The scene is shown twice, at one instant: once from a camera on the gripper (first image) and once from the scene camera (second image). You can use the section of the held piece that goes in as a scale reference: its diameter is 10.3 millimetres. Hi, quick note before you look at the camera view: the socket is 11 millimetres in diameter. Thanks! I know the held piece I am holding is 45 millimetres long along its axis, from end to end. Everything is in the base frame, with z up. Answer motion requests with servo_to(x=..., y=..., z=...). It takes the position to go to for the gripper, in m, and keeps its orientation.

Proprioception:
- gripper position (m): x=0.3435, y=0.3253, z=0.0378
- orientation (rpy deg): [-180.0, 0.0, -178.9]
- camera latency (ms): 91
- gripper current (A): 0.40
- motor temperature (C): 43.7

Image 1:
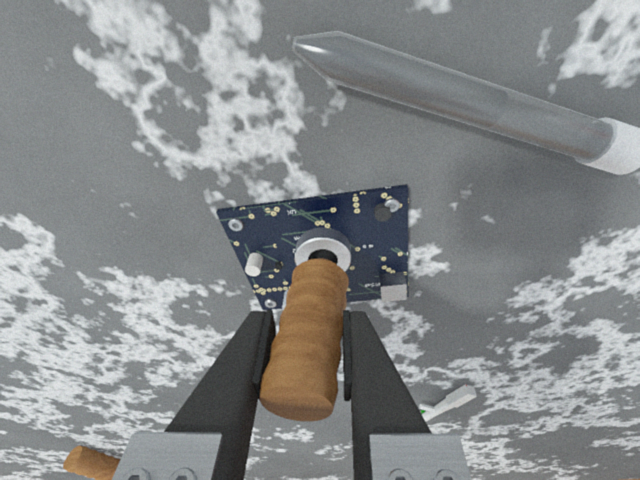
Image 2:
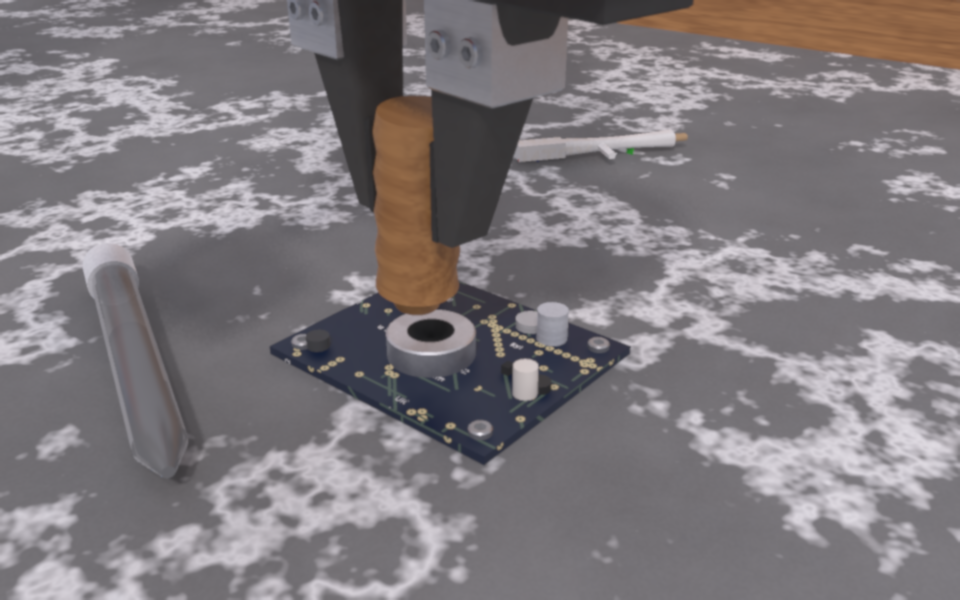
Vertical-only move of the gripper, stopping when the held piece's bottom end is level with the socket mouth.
servo_to(x=0.3435, y=0.3253, z=0.0296)
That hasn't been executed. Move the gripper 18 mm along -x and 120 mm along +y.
servo_to(x=0.3255, y=0.4453, z=0.0378)
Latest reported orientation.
[-180.0, 0.0, -178.9]
